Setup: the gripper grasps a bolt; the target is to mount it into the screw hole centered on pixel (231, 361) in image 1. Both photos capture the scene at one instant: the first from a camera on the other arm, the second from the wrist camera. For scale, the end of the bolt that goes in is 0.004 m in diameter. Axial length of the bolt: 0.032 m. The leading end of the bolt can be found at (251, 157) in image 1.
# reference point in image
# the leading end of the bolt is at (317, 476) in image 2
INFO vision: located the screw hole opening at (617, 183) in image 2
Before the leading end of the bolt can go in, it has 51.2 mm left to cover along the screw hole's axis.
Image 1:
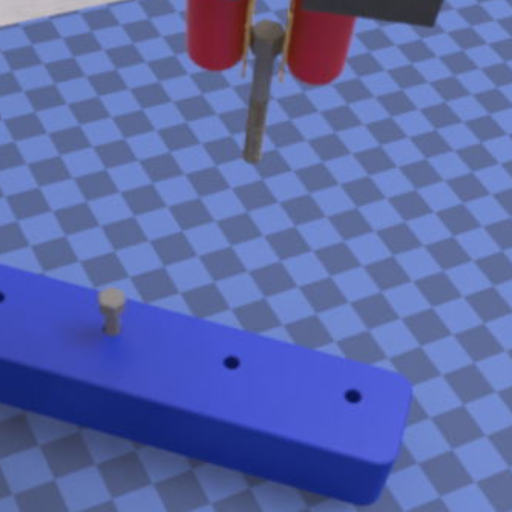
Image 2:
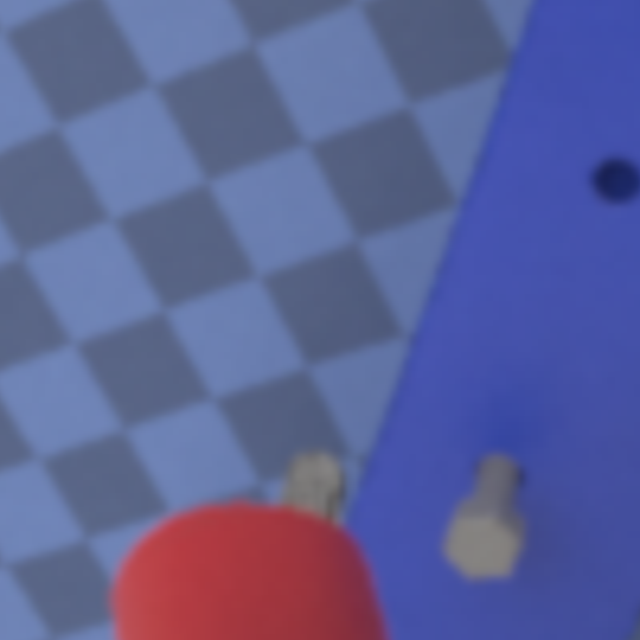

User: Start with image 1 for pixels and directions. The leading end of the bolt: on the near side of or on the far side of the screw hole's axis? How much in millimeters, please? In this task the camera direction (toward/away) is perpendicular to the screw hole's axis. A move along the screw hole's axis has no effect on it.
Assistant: 16 mm to the far side
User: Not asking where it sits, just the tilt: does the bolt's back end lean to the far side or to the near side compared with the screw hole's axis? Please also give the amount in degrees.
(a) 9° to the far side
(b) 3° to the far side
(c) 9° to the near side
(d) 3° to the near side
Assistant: d
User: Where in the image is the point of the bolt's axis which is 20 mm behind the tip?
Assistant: (261, 82)
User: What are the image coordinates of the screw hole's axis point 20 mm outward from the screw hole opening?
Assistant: (238, 309)
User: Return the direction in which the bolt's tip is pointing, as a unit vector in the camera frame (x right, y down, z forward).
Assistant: [-0.07, 0.47, 0.88]
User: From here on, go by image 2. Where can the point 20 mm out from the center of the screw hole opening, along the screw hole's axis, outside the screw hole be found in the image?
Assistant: (602, 288)
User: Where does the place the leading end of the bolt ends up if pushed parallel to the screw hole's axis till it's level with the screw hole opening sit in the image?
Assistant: (428, 163)
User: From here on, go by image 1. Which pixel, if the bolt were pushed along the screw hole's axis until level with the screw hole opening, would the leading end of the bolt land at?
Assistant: (231, 313)
